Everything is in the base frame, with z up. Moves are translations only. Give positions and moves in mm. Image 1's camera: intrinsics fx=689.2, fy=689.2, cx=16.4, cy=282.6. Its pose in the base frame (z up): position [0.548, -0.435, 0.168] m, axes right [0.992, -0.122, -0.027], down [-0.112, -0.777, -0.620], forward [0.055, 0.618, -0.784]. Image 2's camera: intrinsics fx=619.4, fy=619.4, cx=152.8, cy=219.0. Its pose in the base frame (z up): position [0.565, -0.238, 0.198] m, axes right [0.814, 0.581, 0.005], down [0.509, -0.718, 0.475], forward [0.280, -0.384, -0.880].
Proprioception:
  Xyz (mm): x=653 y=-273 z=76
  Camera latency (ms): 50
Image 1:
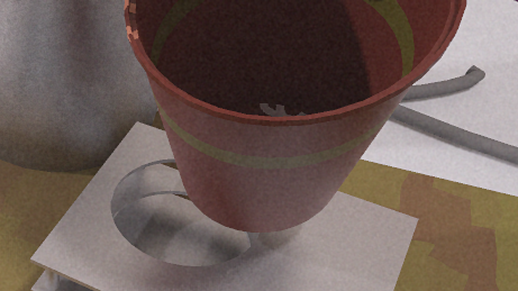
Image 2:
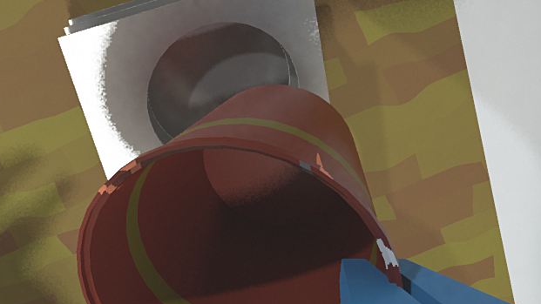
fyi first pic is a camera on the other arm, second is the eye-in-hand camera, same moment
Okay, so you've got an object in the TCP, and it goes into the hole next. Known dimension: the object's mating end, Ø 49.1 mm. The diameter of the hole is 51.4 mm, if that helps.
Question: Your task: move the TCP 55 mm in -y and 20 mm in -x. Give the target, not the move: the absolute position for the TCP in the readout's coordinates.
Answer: x=633 y=-328 z=76
